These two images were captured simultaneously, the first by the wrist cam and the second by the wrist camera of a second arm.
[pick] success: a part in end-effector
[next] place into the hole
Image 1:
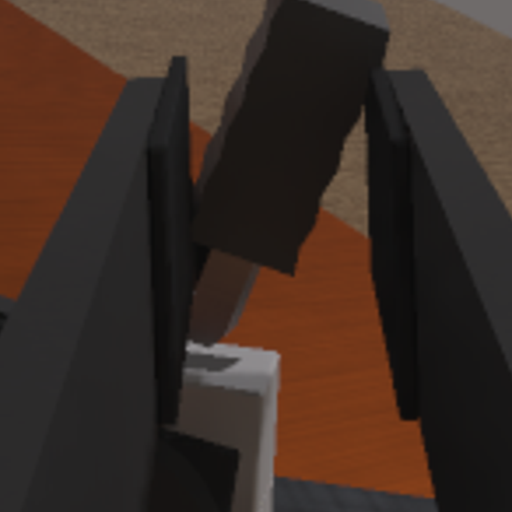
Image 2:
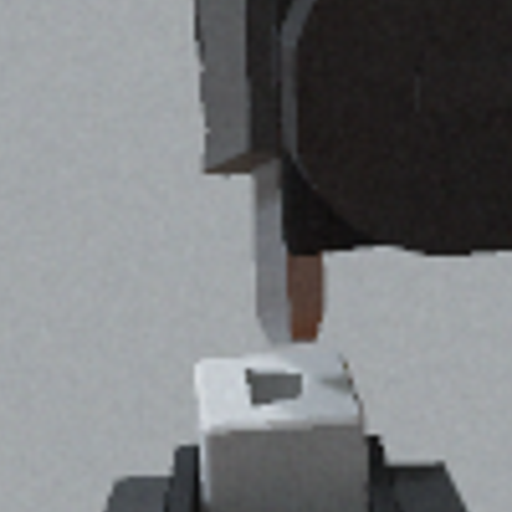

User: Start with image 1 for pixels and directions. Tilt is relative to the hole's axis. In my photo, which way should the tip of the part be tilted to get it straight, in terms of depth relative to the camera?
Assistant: Toward the camera

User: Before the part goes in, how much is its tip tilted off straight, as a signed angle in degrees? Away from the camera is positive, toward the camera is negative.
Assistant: +6°

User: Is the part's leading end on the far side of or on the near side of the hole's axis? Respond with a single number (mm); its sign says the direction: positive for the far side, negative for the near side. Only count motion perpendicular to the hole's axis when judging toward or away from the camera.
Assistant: -1.3

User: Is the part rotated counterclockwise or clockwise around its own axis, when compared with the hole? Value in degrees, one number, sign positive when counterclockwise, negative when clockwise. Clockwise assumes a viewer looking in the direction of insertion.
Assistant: +14

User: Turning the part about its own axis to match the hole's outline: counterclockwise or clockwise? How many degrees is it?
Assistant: 14° clockwise

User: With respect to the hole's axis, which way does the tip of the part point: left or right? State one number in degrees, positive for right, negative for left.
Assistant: -18
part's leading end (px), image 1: (196, 338)
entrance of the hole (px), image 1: (199, 361)
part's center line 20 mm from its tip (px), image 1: (265, 168)
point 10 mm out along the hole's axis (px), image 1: (203, 268)
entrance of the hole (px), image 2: (276, 386)
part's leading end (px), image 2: (294, 342)
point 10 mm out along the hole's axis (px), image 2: (269, 241)
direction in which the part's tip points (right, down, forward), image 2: [0.03, 0.98, -0.18]
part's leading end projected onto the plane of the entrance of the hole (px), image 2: (296, 385)
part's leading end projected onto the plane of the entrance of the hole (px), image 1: (194, 366)

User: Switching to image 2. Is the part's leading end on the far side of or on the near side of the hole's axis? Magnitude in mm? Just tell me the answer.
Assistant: 0.1 mm to the near side
